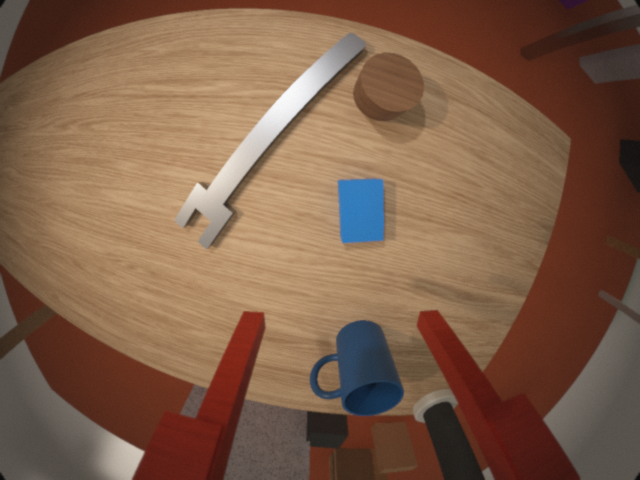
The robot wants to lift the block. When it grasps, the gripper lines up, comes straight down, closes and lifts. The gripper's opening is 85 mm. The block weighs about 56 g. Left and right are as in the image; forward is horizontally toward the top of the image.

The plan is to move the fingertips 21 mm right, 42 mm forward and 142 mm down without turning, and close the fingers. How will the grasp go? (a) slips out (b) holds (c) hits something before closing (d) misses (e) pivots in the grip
b
